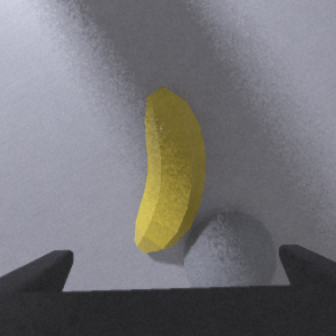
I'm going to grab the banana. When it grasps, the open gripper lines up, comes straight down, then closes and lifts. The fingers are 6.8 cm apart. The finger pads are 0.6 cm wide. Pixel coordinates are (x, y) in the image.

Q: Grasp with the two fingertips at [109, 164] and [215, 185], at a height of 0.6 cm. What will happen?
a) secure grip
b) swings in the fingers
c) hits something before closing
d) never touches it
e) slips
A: a
